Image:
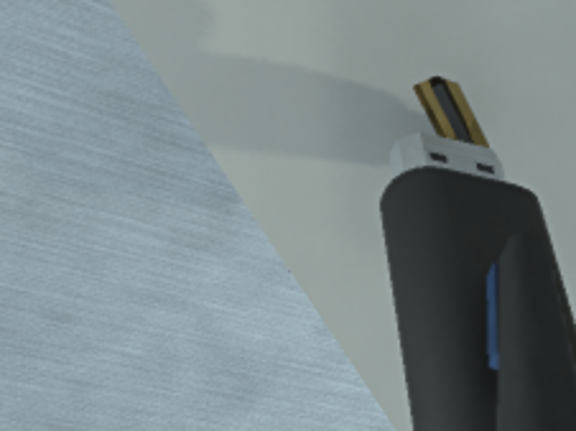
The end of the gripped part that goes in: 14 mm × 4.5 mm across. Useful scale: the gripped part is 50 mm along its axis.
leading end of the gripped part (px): (448, 152)
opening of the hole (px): (455, 123)
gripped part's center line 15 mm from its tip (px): (468, 241)
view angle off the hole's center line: 31.8 degrees
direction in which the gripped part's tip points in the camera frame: [-0.15, -0.66, 0.73]
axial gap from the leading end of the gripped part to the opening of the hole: 3.8 mm
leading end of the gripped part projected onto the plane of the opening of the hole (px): (444, 136)
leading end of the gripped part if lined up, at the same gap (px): (460, 139)
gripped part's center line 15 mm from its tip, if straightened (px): (469, 222)
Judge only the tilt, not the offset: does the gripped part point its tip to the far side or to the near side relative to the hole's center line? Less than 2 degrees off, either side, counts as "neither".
near side
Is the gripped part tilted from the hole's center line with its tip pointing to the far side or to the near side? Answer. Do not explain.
near side
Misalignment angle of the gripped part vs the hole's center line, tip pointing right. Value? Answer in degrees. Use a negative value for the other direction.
2.9
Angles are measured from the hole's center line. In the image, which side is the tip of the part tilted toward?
Right
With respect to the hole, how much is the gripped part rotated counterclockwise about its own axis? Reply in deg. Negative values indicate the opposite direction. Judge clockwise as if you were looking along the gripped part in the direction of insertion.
43.9
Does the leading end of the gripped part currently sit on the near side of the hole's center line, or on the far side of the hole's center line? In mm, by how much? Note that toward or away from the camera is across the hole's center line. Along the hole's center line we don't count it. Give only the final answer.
1.3 mm to the far side
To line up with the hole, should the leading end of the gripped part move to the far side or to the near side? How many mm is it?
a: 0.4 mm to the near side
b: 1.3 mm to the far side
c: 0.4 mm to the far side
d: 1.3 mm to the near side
d
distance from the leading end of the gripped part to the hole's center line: 2.2 mm
